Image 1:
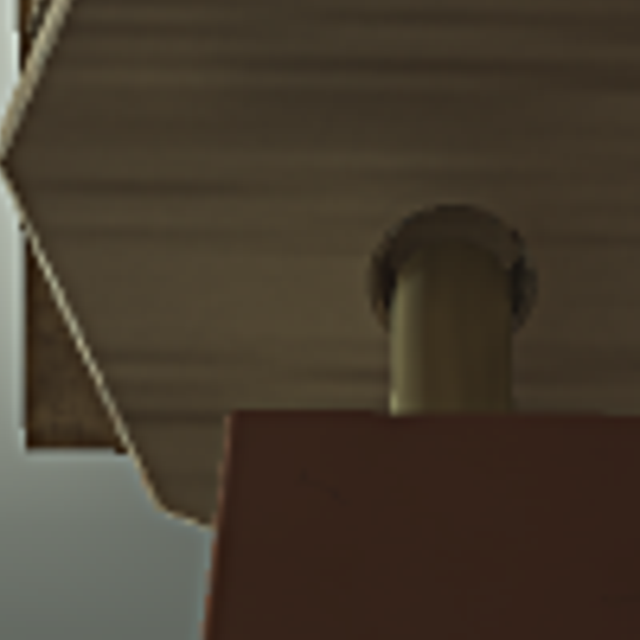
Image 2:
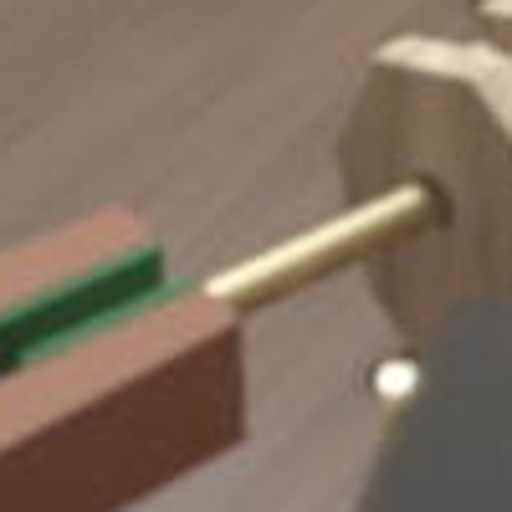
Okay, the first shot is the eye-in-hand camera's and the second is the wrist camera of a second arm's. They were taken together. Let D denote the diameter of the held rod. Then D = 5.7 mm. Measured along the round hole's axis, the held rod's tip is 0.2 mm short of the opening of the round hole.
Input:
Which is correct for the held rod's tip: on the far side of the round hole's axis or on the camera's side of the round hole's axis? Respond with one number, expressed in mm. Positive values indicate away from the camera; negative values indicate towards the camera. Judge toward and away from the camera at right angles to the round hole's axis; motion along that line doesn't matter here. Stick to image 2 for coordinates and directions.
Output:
+0.3
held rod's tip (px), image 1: [452, 292]
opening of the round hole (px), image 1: [452, 282]
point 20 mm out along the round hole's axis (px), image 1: [452, 481]
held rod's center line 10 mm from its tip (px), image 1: [452, 387]
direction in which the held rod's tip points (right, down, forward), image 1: [0.00, -0.28, 0.96]
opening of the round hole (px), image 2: [432, 203]
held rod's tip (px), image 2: [429, 201]
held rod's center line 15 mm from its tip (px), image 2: [330, 249]
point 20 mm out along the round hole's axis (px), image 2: [300, 267]
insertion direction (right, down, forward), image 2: [0.73, -0.36, 0.58]
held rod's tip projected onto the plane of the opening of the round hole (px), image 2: [430, 201]
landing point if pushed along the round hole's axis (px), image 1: [452, 290]
